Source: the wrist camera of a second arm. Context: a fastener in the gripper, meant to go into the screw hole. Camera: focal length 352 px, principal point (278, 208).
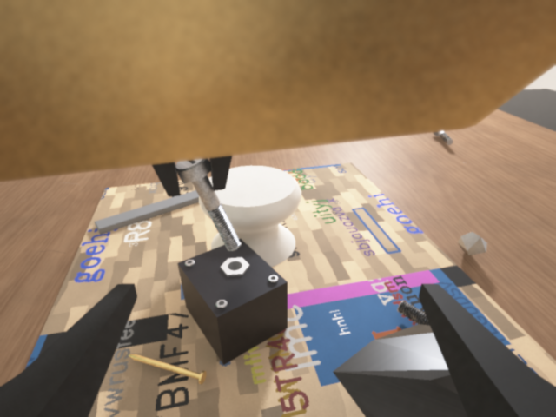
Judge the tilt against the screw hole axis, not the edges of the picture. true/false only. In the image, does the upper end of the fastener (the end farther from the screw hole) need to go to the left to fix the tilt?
false
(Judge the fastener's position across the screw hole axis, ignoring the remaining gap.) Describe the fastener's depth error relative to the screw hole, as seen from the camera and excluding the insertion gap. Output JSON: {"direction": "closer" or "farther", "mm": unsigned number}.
{"direction": "closer", "mm": 4.1}
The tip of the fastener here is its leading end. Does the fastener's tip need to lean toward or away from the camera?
It needs to lean toward the camera.
